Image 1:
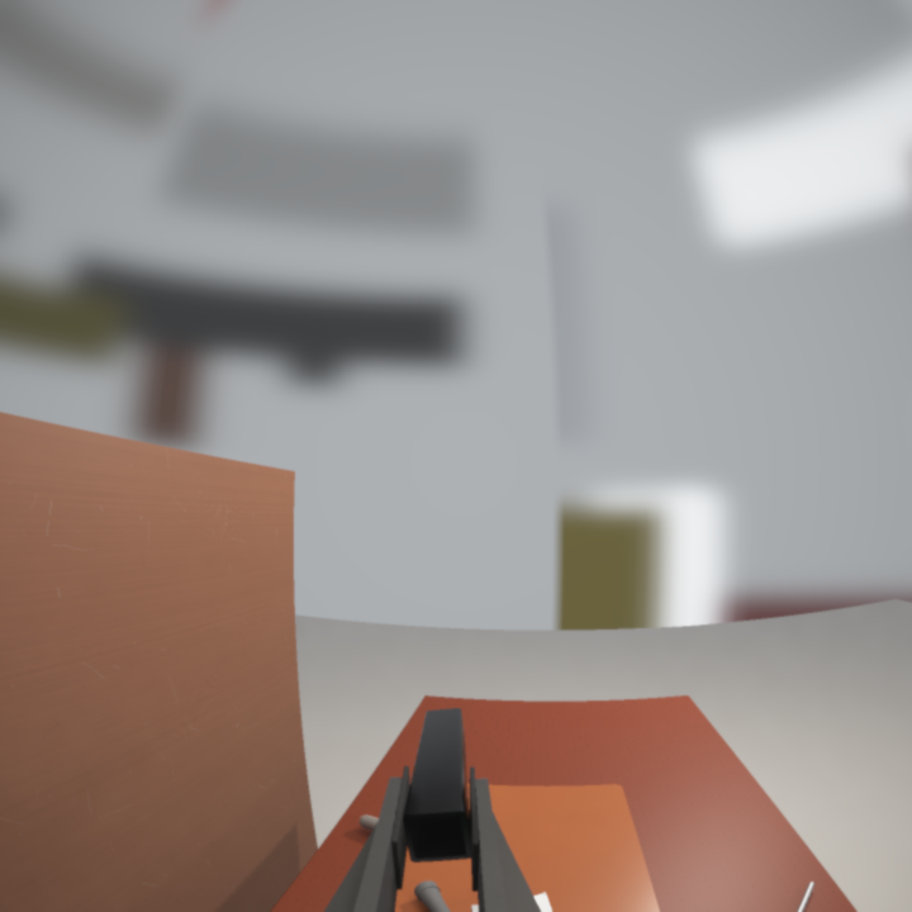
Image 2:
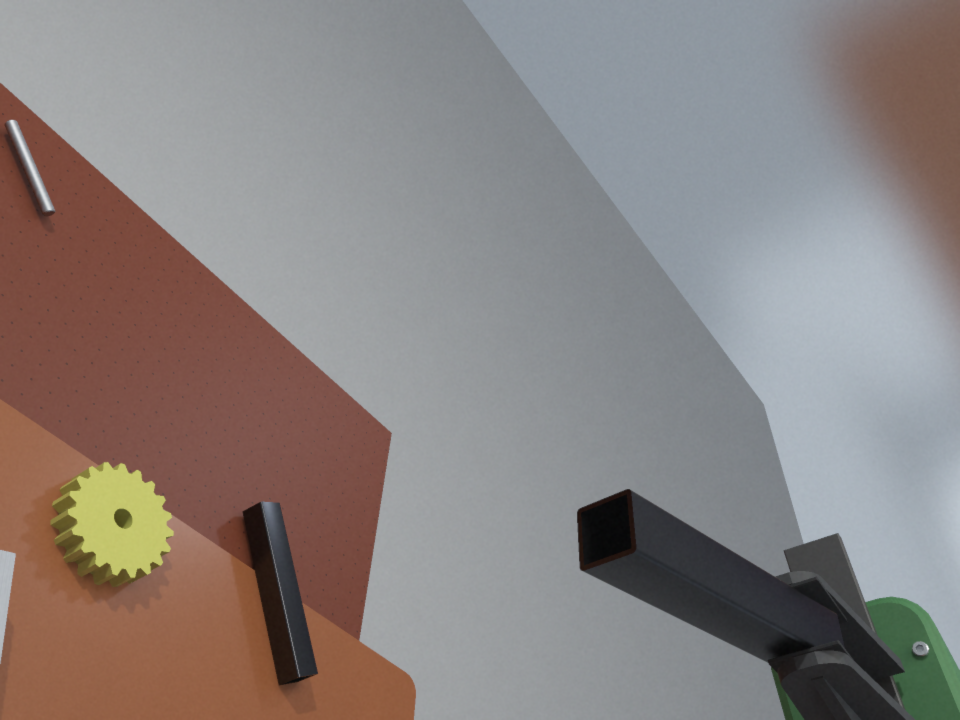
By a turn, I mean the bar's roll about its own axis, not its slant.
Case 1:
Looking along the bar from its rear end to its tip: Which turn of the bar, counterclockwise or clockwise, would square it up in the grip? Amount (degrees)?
clockwise, 7°
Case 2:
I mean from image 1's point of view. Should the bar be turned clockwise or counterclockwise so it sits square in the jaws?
clockwise
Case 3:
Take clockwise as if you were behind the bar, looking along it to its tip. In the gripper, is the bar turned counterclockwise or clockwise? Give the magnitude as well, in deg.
counterclockwise, 7°
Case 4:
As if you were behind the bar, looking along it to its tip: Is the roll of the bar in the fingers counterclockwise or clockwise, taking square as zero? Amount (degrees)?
counterclockwise, 7°
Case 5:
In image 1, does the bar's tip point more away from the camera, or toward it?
away
